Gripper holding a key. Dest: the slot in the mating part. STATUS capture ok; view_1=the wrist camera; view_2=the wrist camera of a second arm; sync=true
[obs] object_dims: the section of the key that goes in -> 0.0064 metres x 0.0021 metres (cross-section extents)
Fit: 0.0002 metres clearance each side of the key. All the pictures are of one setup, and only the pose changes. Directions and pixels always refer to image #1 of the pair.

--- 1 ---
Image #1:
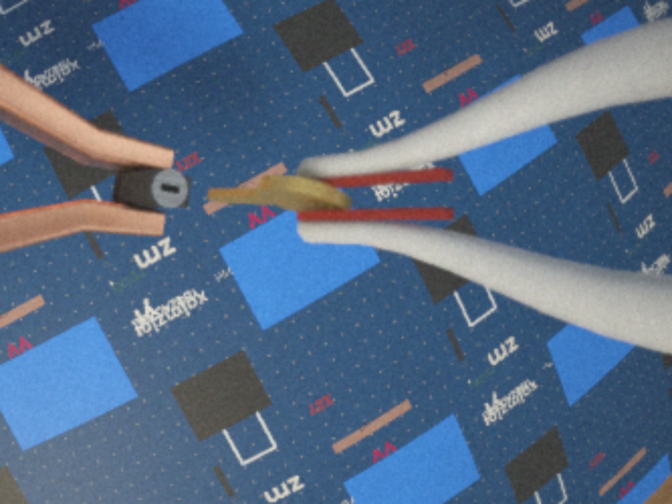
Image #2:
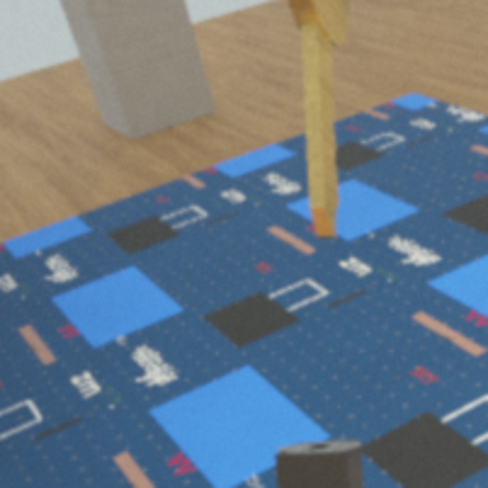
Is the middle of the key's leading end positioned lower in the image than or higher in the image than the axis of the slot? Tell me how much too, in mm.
lower, 3.1 mm
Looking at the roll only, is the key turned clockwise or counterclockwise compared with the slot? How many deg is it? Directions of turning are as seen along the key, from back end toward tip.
clockwise, 9°
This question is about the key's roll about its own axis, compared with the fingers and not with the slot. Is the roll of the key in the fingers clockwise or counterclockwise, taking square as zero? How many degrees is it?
clockwise, 17°
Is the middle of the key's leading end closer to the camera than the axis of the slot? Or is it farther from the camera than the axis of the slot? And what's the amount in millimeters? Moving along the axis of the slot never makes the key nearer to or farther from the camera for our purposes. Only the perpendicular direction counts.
closer, 2.4 mm
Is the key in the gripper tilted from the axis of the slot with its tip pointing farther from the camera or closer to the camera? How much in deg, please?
closer, 4°
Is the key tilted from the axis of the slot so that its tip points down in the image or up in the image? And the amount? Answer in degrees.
up, 2°
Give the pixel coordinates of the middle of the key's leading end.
(210, 196)
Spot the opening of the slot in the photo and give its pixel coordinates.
(170, 188)

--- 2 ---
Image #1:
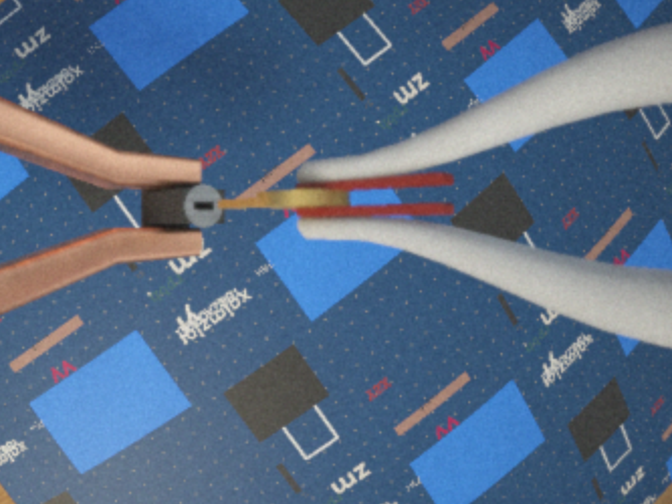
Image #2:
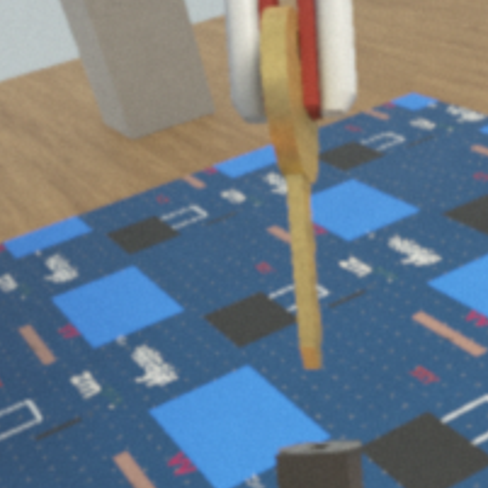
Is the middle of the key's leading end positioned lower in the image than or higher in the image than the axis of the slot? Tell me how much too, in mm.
0.0 mm
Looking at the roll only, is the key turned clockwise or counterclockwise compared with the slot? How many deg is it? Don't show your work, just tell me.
0°
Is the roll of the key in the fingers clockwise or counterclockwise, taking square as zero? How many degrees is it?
0°
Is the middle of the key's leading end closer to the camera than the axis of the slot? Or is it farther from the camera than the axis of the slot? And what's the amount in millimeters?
0.0 mm
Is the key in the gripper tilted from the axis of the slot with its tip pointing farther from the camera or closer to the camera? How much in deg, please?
0°
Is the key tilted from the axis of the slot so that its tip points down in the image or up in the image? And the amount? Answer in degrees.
0°
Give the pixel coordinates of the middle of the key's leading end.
(223, 204)
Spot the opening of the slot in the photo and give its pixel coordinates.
(203, 206)

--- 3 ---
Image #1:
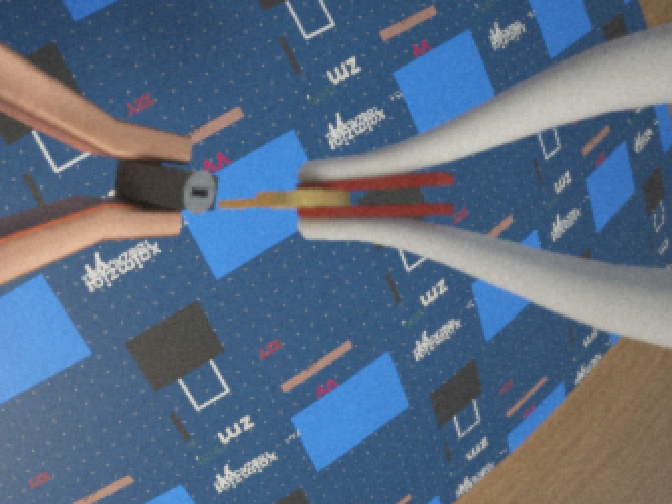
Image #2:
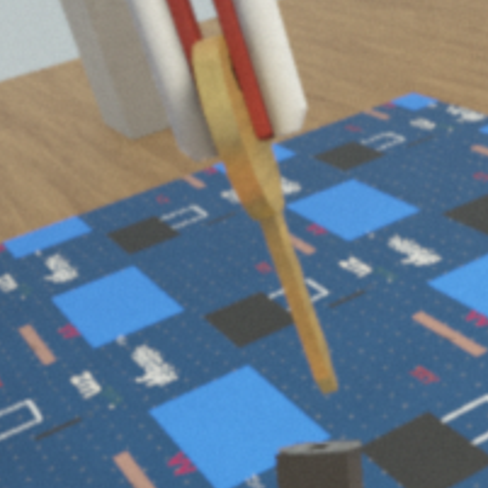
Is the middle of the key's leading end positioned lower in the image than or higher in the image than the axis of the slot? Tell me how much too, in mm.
lower, 1.7 mm
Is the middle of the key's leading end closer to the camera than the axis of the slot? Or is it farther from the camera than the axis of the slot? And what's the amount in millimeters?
farther, 1.8 mm
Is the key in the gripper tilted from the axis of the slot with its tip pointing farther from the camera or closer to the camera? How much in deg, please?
farther, 20°
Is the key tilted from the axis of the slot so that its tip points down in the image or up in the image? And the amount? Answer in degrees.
down, 9°
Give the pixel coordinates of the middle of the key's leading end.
(223, 204)
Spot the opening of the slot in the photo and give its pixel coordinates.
(199, 192)

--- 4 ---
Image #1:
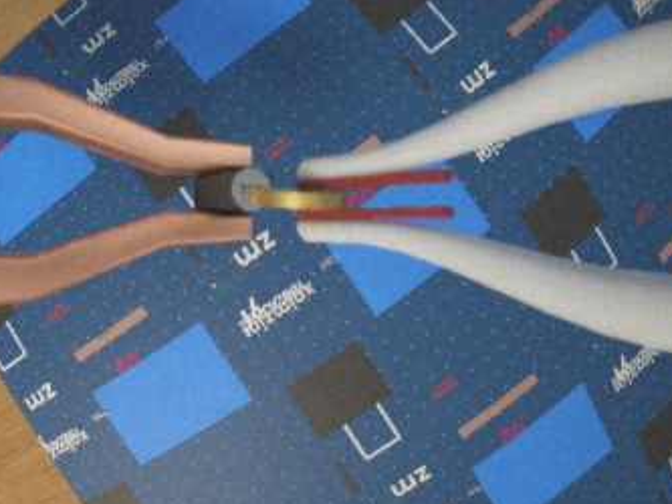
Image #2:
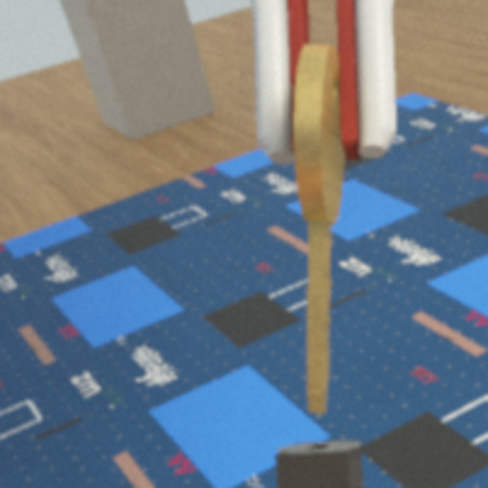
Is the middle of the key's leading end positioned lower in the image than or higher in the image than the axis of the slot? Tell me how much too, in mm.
lower, 0.2 mm
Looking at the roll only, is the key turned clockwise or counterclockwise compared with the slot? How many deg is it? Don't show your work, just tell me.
0°
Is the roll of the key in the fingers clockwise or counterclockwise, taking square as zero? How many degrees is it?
0°
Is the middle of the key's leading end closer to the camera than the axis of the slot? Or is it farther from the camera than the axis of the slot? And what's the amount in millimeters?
closer, 2.4 mm
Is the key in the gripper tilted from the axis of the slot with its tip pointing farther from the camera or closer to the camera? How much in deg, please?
farther, 7°
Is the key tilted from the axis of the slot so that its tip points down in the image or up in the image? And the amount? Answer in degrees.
up, 5°
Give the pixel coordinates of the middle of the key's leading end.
(251, 190)
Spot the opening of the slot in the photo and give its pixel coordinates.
(251, 189)
